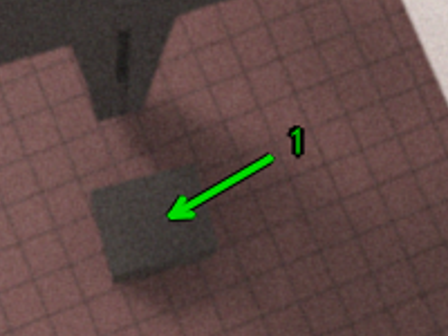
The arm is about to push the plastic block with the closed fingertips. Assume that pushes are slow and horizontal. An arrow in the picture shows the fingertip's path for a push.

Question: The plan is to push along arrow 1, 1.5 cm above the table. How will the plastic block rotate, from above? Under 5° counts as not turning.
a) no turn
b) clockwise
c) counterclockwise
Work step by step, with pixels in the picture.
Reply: The push goes from [269, 158] to [171, 215].
In the picture, it goes mostly left.
The center of mass is at [152, 225].
The push's line passes through the center of mass.
Pushing left, through the center of mass, slides it with almost no turn.
Answer: a
